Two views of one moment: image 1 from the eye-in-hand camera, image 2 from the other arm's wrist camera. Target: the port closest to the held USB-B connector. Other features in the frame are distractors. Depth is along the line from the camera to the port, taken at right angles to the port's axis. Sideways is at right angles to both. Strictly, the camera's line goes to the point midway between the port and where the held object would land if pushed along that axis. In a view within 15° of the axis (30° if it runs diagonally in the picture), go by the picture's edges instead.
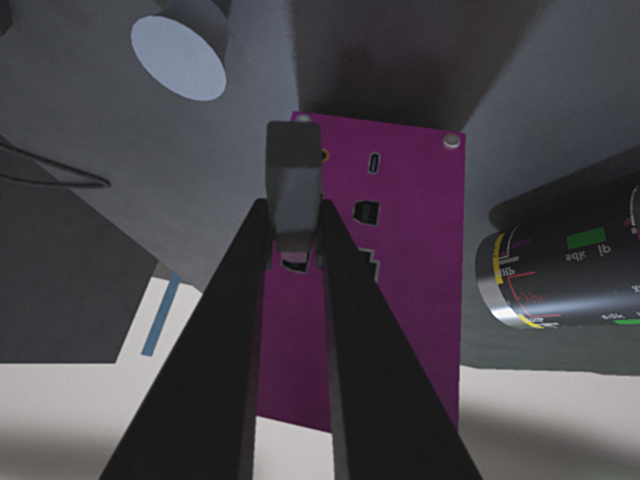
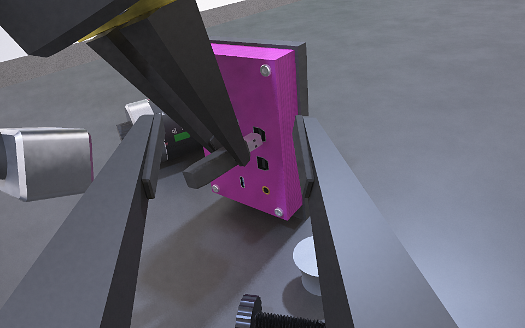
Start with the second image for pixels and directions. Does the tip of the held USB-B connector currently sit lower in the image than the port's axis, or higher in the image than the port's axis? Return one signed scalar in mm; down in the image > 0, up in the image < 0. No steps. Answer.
1.3
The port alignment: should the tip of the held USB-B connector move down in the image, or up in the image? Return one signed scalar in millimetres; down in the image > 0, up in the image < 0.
-1.3
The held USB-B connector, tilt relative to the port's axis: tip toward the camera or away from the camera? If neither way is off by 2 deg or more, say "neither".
Toward
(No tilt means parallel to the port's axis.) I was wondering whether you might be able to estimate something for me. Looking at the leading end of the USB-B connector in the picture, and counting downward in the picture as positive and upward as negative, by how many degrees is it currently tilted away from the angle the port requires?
+4°
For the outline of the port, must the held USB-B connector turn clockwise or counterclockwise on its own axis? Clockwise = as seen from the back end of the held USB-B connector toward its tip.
Clockwise
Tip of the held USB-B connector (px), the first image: (293, 250)
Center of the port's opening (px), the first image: (296, 257)
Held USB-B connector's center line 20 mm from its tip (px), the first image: (293, 222)
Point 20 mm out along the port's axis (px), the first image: (288, 230)
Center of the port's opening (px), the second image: (259, 134)
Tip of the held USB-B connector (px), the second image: (257, 139)
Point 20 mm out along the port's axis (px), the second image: (238, 150)
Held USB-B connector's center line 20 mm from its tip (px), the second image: (232, 154)
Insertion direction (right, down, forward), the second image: [0.59, -0.47, 0.66]
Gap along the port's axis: 3.0 mm
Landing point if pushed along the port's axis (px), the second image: (260, 136)
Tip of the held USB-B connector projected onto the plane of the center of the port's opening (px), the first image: (294, 253)
